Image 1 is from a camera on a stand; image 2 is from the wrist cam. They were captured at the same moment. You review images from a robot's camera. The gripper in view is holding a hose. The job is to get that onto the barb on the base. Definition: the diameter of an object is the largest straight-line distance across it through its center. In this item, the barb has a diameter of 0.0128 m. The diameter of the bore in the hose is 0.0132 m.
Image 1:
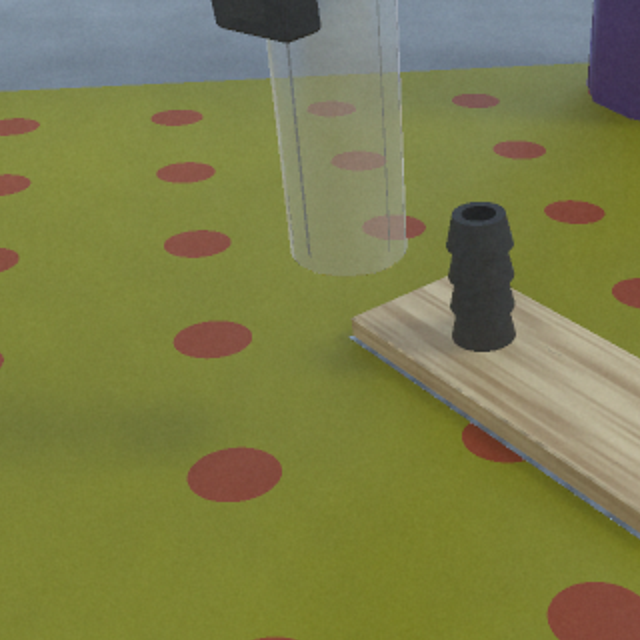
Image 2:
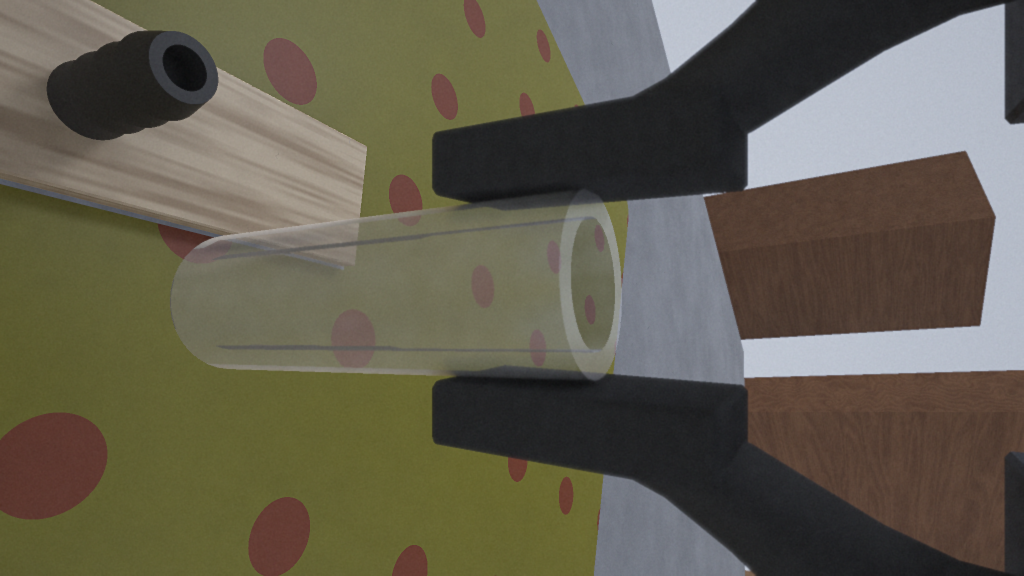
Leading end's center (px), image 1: (349, 249)
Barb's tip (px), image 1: (478, 213)
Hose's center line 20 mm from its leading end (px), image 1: (339, 127)
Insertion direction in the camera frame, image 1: [0.04, 0.77, 0.64]
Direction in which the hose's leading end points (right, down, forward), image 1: [-0.01, 0.76, 0.65]
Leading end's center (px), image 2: (234, 301)
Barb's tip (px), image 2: (185, 68)
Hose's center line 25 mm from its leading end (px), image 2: (373, 295)
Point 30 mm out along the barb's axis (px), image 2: (335, 15)
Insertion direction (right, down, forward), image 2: [-0.87, 0.02, 0.49]
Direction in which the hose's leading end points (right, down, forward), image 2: [-0.89, 0.04, 0.45]
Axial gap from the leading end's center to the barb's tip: 7.4 mm
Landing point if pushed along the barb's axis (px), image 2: (202, 302)
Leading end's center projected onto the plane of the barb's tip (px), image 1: (354, 289)

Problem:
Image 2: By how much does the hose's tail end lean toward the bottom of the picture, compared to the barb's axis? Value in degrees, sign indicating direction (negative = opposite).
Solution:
-1

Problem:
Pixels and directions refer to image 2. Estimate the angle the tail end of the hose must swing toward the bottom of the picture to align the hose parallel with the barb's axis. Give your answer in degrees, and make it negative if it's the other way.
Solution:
1

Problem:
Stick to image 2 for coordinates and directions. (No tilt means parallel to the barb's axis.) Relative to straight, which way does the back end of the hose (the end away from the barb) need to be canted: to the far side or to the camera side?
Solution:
Camera side

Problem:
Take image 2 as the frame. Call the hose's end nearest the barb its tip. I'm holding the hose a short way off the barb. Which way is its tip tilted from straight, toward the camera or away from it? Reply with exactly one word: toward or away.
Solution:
toward

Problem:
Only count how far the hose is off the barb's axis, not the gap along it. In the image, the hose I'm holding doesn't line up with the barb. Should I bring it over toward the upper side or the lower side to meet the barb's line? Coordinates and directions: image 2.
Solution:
upper

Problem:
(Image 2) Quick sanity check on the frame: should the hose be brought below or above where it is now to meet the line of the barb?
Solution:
Above

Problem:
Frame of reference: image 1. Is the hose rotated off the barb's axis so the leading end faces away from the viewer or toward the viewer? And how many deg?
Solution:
1 degree away

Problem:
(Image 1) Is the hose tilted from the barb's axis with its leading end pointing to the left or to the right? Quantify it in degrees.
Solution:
3 degrees left

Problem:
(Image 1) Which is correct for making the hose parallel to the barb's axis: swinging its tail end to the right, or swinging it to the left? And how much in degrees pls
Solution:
3 degrees left
